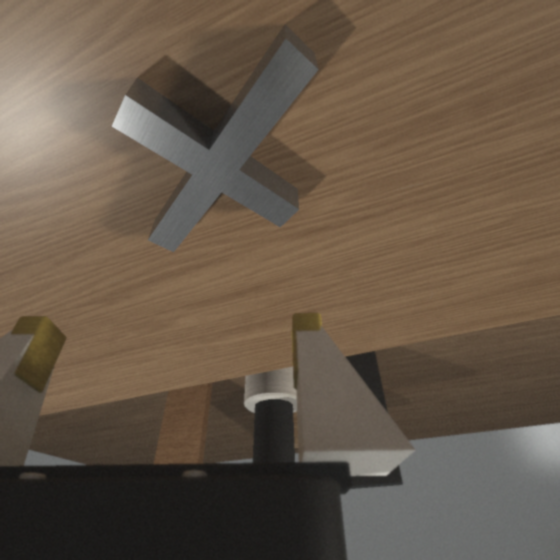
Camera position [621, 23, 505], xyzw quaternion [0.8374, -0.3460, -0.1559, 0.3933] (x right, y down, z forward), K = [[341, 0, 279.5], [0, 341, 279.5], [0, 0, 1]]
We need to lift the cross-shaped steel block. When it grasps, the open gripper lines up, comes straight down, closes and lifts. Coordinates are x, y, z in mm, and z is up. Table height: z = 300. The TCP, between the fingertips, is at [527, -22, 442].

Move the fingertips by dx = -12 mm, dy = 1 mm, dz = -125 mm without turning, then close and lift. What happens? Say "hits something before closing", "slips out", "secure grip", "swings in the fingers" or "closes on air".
secure grip

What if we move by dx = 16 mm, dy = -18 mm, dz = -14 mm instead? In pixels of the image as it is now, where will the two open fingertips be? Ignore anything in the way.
[140, 297] and [354, 295]

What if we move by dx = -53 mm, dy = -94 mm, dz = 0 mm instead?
[198, 424] and [335, 422]

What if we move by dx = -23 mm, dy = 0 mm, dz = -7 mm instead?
[43, 334] and [247, 332]

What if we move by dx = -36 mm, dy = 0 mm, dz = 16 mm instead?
[5, 401] and [222, 398]

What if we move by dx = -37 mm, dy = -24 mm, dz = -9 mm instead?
[93, 362] and [268, 360]

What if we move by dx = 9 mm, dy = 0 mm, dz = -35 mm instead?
[103, 241] and [306, 239]

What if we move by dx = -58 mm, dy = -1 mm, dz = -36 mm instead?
[47, 311] and [206, 309]

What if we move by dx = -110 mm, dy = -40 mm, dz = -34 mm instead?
[82, 371] and [206, 369]
